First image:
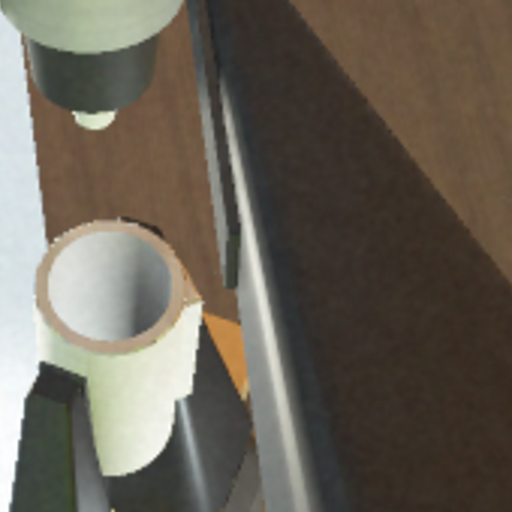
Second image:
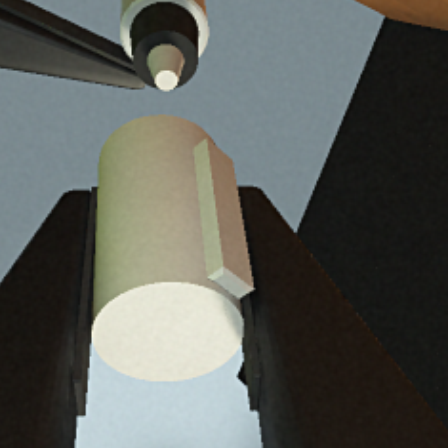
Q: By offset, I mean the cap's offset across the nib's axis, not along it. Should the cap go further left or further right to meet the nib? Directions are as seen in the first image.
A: left

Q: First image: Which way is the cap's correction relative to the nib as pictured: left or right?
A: Left

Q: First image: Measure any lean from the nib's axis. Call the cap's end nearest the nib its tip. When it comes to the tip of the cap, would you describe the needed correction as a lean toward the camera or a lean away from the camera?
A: Away

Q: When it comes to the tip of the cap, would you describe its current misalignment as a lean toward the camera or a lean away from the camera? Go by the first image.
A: Toward

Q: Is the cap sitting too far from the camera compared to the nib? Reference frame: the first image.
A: No

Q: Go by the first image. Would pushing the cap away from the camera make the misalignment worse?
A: No
